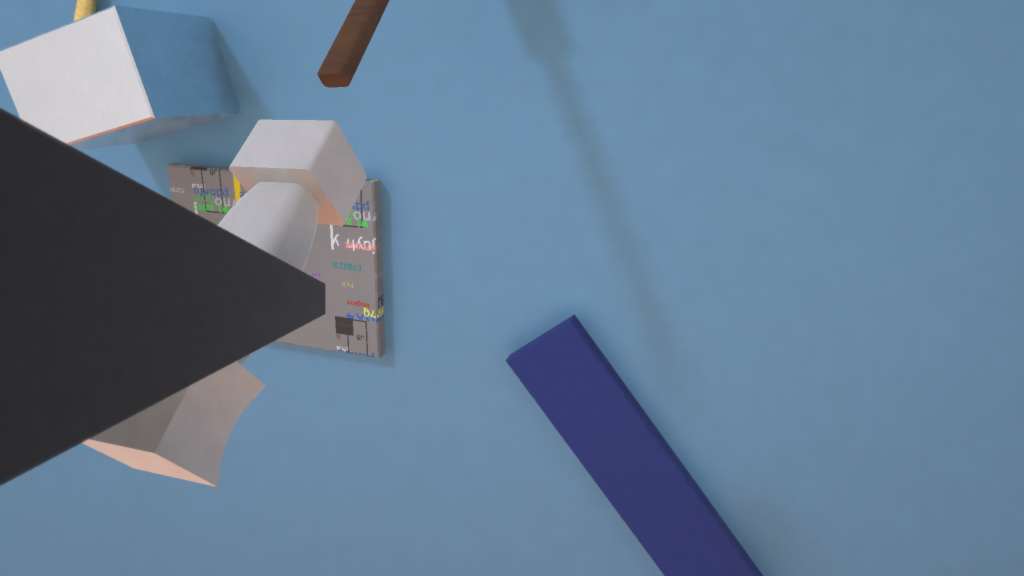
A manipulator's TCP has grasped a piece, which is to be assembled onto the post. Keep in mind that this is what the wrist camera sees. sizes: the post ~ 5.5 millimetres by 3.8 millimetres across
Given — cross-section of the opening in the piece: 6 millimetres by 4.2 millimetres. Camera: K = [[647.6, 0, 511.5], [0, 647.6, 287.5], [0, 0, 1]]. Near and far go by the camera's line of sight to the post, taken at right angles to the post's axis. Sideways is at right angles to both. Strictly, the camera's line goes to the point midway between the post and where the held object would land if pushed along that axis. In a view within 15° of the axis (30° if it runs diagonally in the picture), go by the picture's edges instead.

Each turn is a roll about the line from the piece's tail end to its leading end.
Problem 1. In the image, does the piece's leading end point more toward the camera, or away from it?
Away
